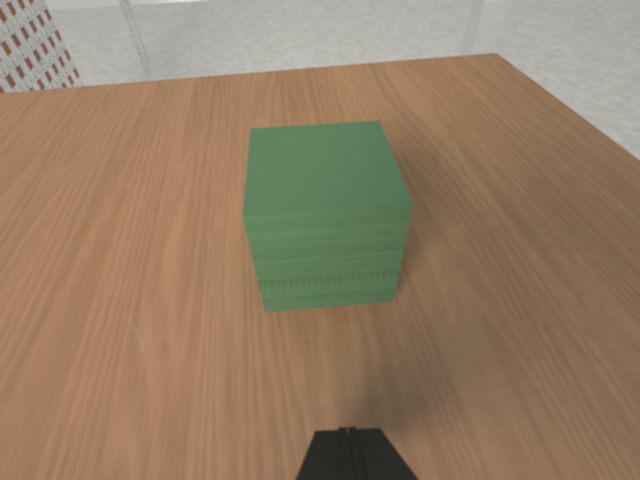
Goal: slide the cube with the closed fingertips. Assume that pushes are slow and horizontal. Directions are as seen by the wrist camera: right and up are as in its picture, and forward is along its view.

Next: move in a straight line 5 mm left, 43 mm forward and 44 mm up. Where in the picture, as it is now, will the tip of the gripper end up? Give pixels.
[325, 268]

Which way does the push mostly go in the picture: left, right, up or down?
up

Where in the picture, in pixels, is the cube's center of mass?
[322, 215]

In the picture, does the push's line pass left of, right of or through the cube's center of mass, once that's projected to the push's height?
Through it

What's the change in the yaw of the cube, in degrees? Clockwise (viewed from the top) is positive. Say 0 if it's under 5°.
0
